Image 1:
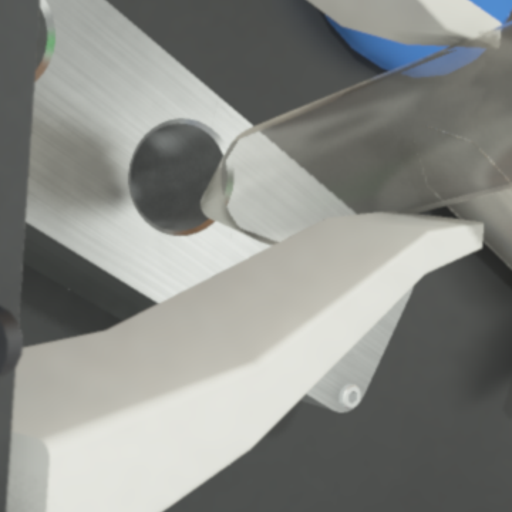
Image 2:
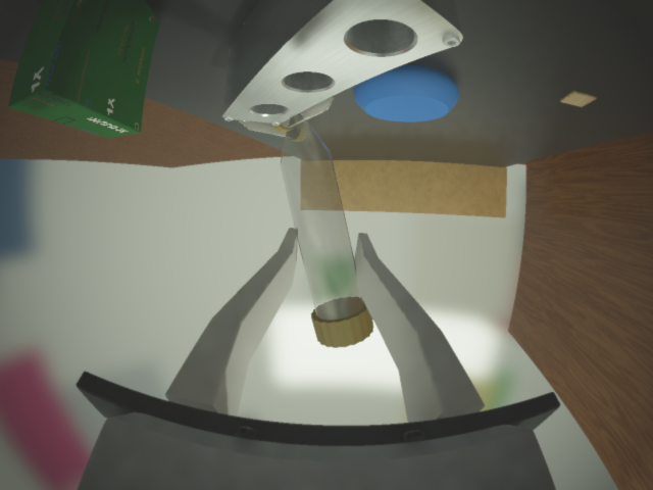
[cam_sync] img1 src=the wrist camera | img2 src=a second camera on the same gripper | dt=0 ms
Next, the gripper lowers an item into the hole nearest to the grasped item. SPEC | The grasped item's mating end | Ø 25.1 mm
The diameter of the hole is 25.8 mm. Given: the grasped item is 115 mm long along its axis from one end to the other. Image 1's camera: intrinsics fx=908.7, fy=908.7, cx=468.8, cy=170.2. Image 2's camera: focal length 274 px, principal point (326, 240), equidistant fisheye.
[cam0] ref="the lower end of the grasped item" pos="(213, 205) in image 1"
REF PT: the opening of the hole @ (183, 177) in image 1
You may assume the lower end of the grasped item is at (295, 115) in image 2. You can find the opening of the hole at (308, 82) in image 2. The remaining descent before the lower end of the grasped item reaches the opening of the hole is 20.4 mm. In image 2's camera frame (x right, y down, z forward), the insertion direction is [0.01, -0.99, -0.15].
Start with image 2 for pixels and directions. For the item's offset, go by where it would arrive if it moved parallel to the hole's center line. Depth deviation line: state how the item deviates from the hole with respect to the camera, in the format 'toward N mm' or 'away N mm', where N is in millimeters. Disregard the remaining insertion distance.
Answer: toward 4.5 mm
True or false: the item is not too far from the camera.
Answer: True
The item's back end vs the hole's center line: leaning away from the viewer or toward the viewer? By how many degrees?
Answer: 1° toward
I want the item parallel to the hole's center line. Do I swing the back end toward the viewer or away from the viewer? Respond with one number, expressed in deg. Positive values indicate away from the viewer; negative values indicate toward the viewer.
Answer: 1
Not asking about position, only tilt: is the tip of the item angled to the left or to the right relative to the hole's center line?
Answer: left
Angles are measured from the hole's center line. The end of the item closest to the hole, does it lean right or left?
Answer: It leans left.
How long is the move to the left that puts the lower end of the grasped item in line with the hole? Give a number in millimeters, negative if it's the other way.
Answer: -5.9
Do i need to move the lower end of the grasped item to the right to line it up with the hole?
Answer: yes
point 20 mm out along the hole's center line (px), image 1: (232, 180)
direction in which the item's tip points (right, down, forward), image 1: [-0.73, 0.21, 0.65]
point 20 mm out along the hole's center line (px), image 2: (307, 117)
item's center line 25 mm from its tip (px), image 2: (306, 163)
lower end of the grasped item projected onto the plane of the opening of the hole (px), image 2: (296, 79)
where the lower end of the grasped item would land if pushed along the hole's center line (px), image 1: (164, 200)
